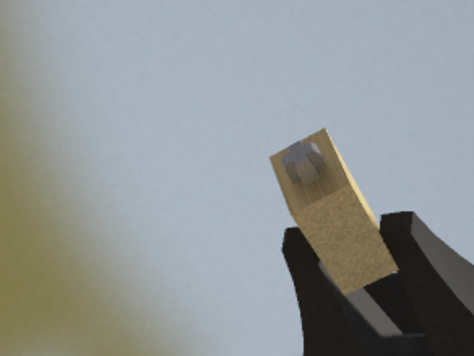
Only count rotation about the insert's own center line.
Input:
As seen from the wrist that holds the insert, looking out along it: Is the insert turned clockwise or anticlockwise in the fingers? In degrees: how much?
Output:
24 degrees clockwise
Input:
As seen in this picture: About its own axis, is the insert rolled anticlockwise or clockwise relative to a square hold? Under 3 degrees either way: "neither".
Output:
Anticlockwise
